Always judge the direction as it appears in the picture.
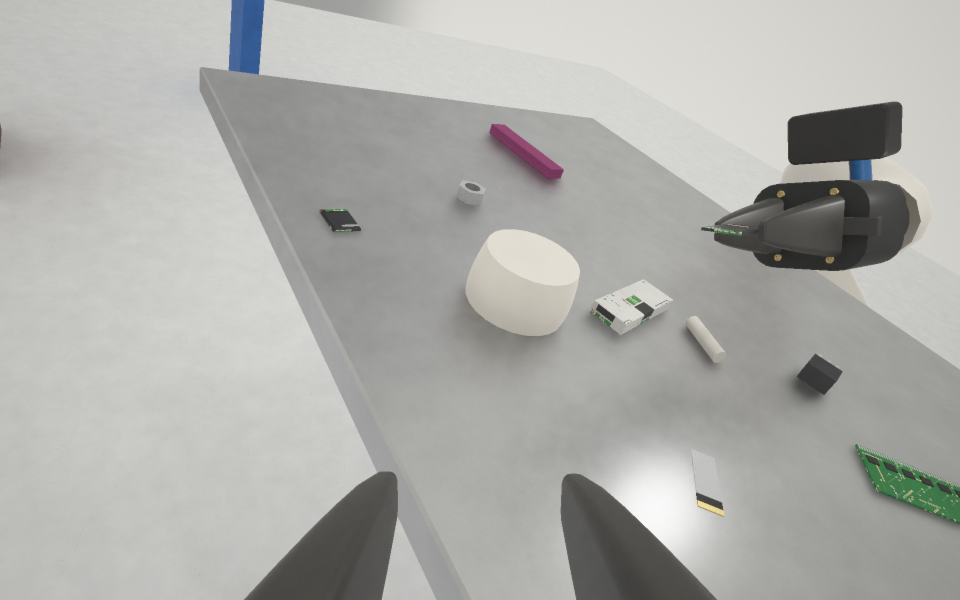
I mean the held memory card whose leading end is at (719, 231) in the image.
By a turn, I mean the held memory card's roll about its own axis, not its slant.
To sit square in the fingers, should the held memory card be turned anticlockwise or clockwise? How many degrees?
anticlockwise, 7.0 degrees
